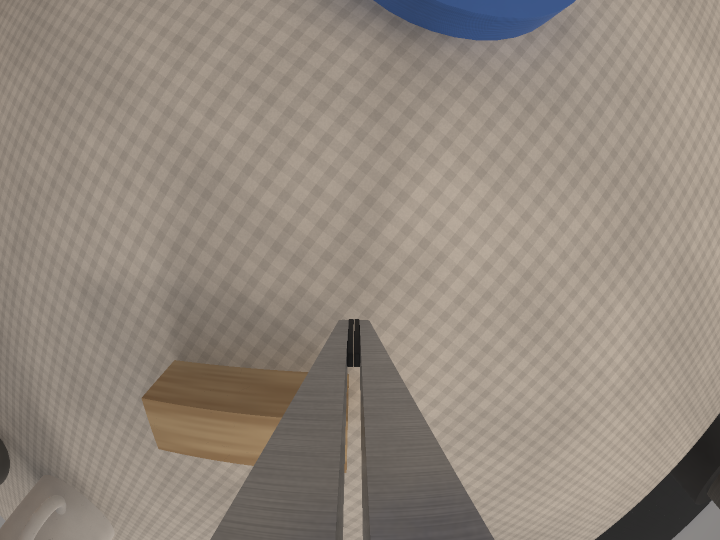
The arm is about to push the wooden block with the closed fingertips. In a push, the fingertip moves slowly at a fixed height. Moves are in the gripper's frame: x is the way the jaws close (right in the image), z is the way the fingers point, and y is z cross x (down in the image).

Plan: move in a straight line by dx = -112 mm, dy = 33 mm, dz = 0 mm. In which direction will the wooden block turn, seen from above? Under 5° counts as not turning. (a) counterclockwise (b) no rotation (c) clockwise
b

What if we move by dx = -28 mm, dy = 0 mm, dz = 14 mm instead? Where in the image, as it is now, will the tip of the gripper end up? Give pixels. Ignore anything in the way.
(285, 309)

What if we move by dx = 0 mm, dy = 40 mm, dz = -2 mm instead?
(353, 416)

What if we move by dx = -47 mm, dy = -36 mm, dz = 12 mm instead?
(231, 220)
